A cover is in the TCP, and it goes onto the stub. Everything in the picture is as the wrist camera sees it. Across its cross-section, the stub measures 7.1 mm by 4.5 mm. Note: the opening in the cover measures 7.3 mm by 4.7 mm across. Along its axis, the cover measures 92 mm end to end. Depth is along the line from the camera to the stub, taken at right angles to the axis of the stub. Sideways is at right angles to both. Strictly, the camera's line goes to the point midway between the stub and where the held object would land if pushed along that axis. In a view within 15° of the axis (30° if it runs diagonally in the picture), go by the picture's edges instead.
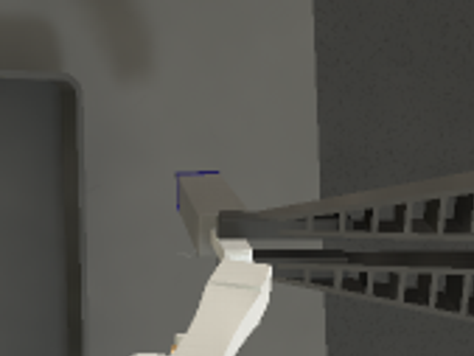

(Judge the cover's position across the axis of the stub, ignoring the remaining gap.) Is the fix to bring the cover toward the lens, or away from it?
Away from the lens, 3 mm.

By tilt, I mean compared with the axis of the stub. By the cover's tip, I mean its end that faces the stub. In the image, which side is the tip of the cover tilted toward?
Right

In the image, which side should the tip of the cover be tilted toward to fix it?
Left

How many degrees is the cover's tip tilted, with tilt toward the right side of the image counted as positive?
20°
